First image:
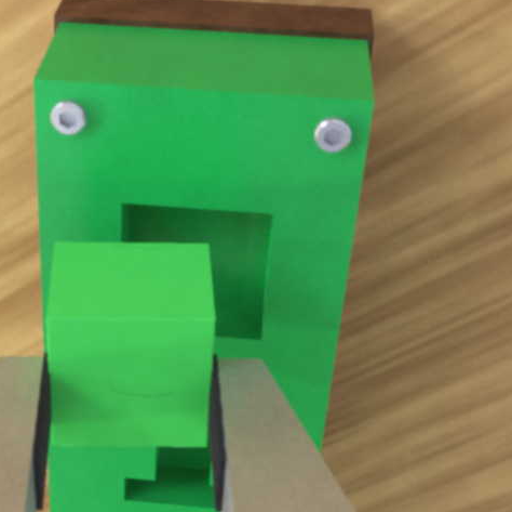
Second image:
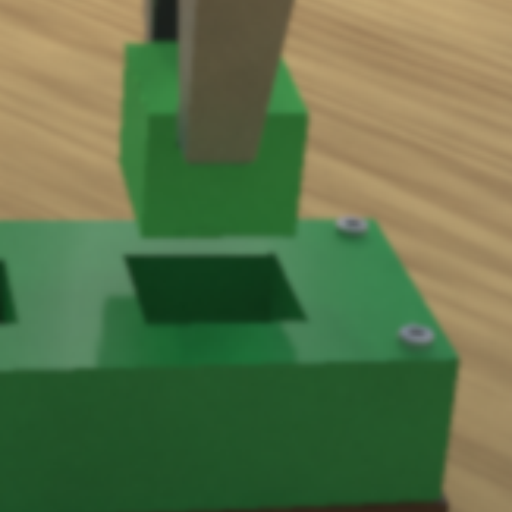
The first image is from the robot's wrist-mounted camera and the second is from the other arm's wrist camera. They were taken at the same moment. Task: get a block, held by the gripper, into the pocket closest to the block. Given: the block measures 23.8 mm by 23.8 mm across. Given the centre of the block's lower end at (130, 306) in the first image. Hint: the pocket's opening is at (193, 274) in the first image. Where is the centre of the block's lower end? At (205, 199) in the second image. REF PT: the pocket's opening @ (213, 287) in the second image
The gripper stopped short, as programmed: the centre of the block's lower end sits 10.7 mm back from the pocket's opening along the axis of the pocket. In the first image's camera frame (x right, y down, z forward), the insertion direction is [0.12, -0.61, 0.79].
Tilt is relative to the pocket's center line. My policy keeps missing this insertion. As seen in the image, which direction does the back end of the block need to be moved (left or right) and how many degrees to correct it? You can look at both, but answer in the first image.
Left, 7 degrees
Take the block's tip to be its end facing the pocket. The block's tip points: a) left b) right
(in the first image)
a
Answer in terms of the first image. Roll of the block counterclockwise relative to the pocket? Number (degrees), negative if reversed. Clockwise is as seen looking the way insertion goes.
0
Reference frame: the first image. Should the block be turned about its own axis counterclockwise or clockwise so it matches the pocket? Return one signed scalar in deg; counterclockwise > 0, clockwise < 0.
0
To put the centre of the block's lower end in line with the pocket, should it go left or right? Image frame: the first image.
Right
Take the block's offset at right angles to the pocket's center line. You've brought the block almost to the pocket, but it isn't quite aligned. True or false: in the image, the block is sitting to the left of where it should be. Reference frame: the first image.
True
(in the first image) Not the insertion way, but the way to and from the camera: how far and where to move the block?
1.4 mm closer to the camera
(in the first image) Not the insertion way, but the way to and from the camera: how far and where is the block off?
1.4 mm too far from the camera
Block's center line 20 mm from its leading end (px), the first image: (130, 382)
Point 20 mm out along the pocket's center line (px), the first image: (184, 342)
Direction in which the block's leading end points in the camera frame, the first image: [0.00, -0.62, 0.79]
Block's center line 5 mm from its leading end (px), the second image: (207, 170)
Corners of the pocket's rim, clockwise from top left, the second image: (122, 255), (275, 253), (309, 322), (145, 325)
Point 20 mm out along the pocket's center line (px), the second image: (222, 166)
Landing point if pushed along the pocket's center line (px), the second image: (201, 262)
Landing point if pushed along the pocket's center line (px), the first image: (138, 271)
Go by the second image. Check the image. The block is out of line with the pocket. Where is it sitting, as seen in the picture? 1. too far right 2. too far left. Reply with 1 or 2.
2
